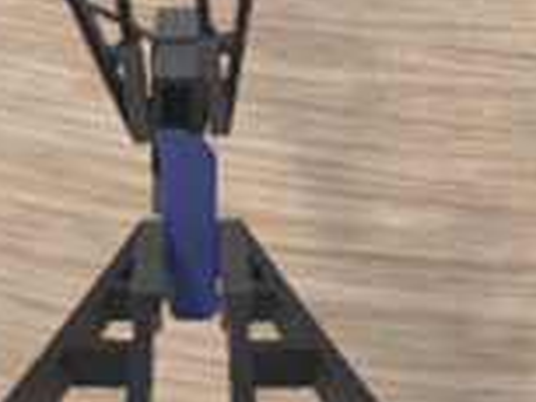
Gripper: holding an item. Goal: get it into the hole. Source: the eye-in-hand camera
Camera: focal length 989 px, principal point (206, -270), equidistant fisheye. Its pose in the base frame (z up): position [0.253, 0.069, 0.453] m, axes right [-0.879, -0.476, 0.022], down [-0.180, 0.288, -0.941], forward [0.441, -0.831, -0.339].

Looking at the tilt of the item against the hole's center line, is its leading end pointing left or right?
left

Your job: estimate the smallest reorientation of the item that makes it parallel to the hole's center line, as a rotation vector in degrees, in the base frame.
[-12, -3, -7]

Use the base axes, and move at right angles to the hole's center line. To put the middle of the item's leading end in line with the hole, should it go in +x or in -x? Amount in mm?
0 mm

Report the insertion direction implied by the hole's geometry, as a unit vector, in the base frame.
[0.45, -0.82, -0.36]

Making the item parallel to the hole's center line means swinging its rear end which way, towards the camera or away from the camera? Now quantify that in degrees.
away, 12.1°

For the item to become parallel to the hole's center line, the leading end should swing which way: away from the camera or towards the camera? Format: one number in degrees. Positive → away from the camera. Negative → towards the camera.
-12.1

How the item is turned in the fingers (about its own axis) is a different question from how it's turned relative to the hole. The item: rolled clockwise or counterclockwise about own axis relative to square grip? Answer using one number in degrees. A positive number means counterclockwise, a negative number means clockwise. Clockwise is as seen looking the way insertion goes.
0.8

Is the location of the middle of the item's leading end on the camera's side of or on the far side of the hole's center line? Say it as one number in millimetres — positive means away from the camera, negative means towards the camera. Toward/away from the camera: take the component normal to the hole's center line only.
4

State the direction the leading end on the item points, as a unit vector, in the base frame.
[0.51, -0.67, -0.54]

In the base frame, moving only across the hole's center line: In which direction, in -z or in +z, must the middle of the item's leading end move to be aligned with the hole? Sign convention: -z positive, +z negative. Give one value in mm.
-4

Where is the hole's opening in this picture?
(176, 148)

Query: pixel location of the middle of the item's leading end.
(169, 189)

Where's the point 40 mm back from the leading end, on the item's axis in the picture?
(193, 236)

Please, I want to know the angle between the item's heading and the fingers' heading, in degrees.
14.0°

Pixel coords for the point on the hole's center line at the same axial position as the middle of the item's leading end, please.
(175, 173)

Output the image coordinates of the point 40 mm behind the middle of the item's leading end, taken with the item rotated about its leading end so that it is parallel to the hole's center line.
(164, 273)

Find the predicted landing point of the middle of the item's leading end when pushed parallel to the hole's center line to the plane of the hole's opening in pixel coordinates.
(170, 164)
